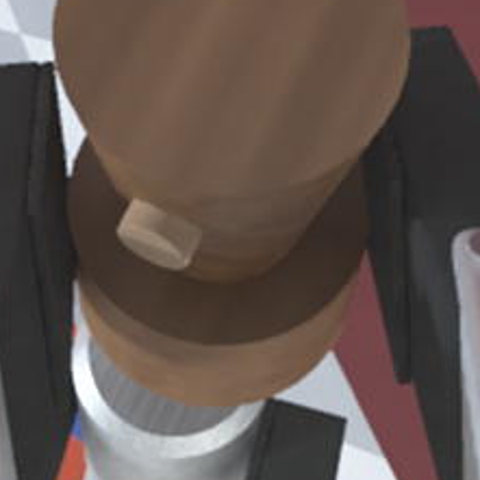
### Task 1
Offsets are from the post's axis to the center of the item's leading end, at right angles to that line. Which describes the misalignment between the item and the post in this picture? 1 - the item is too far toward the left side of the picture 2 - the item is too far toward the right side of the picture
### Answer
2
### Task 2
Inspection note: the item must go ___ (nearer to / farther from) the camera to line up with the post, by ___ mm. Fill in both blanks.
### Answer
Nearer to, 0.6 mm
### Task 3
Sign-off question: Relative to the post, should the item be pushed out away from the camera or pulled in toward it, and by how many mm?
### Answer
In toward the camera, 0.6 mm
